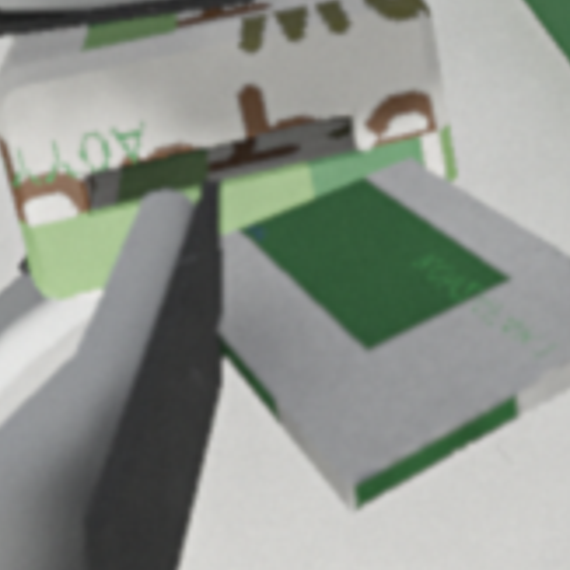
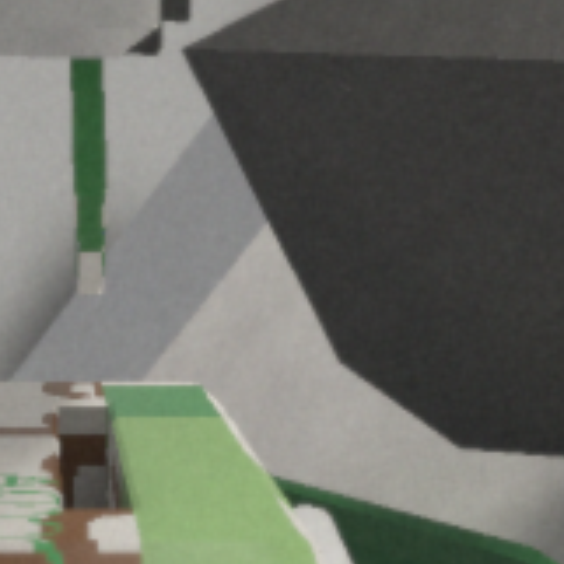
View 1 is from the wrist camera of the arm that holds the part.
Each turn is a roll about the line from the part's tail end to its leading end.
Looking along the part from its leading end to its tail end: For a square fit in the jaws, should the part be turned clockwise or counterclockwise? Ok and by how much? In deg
counterclockwise, 11°
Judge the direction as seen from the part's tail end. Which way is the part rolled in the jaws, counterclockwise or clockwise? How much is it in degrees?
counterclockwise, 11°
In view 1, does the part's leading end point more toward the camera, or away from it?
away
